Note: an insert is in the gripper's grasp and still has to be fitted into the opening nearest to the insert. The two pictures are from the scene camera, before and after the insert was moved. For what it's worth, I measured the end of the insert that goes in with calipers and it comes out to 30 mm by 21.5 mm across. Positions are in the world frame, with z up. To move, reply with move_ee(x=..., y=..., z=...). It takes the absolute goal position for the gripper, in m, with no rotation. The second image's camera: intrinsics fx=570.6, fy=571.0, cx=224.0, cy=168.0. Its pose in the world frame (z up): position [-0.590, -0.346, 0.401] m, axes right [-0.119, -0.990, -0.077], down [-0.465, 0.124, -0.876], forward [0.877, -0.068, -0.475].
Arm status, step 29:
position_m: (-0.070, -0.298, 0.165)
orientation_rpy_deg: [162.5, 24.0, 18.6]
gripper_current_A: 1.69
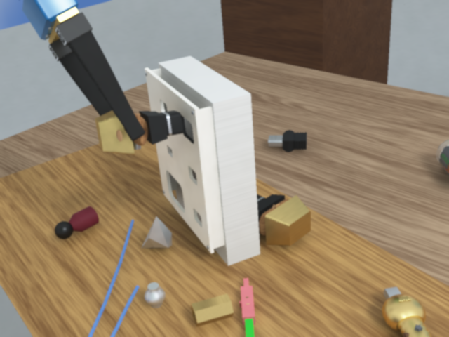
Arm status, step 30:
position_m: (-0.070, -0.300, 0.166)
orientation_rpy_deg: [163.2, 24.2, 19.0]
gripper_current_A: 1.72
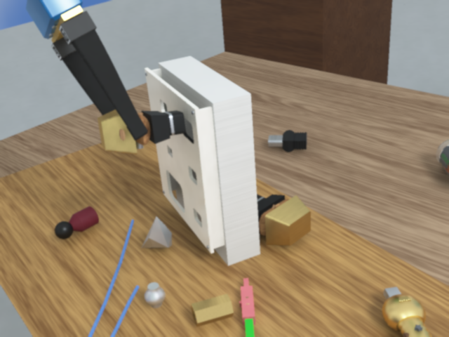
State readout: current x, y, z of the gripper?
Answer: (-0.070, -0.300, 0.166)
